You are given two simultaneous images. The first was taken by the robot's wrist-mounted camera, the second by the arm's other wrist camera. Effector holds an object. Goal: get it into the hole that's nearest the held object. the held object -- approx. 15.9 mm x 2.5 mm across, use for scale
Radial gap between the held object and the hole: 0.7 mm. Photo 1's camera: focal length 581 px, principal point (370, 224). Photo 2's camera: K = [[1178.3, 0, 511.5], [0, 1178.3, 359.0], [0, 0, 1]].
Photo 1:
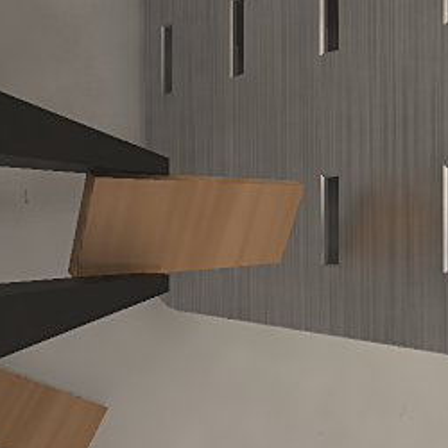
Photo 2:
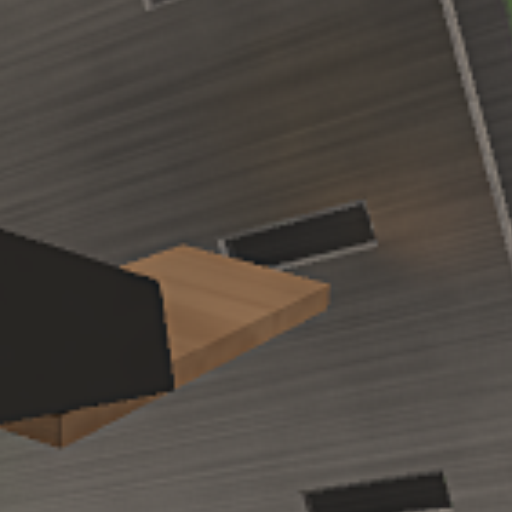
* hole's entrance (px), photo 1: (329, 220)
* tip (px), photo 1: (288, 222)
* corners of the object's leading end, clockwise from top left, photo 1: (296, 180), (305, 186), (280, 262), (273, 256)
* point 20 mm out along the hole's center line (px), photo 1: (249, 220)
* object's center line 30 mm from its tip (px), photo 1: (134, 225)
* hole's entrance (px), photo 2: (295, 241)
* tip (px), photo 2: (255, 276)
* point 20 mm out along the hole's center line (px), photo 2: (177, 279)
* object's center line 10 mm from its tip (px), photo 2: (196, 301)
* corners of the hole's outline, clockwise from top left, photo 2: (221, 241), (361, 204), (372, 242), (232, 277)
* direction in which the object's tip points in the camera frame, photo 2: [0.32, -0.28, 0.90]
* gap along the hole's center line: 9.1 mm
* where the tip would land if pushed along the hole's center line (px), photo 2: (303, 259)
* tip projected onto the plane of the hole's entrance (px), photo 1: (322, 222)
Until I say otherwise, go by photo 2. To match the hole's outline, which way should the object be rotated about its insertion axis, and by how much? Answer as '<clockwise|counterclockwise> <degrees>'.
counterclockwise 26
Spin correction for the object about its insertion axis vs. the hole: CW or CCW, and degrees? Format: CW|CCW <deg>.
CCW 26
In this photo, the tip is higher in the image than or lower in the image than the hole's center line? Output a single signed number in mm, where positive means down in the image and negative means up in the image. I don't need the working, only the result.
+1.9
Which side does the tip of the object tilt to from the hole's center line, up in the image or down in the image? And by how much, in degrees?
up, 2°
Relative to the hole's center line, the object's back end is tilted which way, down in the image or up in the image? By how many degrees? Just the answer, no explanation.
down, 2°
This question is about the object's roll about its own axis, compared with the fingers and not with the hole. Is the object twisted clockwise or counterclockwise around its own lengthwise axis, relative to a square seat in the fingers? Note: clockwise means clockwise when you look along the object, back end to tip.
clockwise
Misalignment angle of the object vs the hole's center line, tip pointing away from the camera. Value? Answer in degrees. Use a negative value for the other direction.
+1
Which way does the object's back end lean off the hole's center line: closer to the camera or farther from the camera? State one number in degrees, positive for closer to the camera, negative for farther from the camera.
+1
